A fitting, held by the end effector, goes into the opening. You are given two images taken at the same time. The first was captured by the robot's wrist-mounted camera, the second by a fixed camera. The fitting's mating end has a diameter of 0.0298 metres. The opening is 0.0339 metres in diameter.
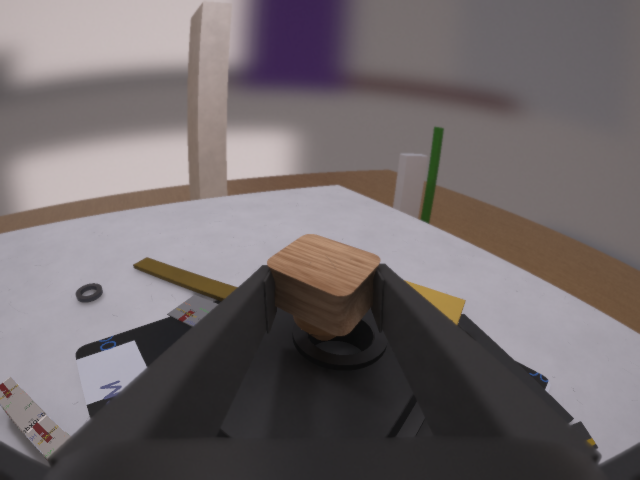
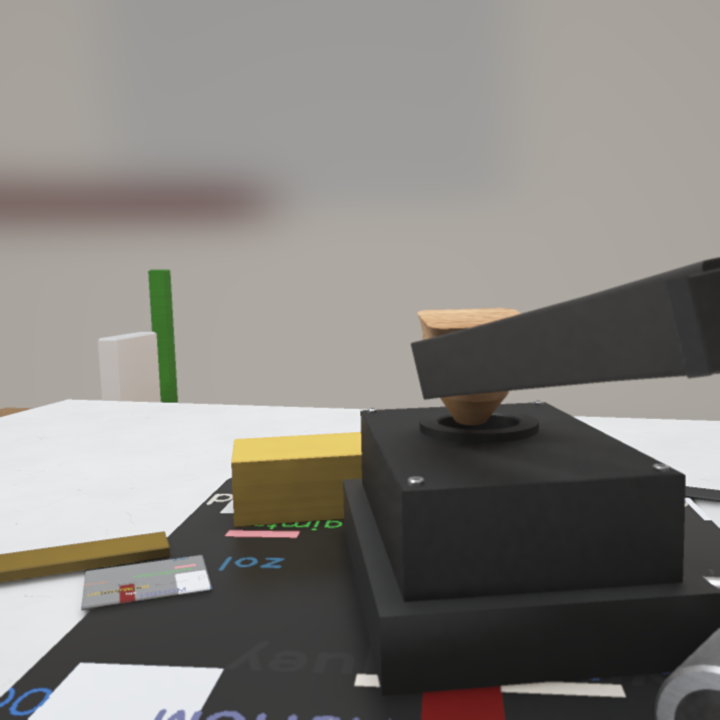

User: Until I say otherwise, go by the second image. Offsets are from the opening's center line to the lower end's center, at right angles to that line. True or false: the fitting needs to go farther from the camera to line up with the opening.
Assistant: True
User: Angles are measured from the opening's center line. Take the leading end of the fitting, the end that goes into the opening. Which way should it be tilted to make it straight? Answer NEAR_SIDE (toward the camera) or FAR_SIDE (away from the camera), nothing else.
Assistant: NEAR_SIDE
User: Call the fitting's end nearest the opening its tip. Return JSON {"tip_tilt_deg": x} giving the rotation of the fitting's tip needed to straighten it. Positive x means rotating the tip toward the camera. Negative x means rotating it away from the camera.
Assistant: {"tip_tilt_deg": 8}
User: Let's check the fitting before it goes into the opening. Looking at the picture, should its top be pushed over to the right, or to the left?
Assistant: Left
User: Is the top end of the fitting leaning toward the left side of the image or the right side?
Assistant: Right side
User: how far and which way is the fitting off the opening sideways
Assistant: 3.3 mm left
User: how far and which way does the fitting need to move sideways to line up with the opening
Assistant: 3.3 mm right
